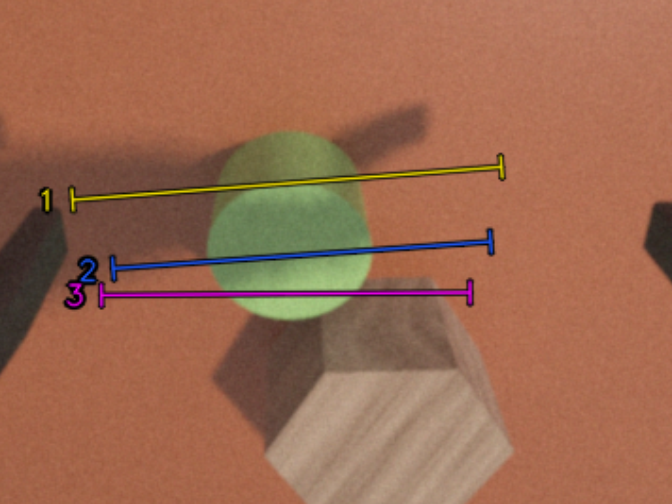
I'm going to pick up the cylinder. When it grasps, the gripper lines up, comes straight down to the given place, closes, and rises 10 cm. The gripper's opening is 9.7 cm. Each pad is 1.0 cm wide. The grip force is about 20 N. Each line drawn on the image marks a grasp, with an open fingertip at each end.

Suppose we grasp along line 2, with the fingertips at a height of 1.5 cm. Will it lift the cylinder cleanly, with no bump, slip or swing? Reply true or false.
true
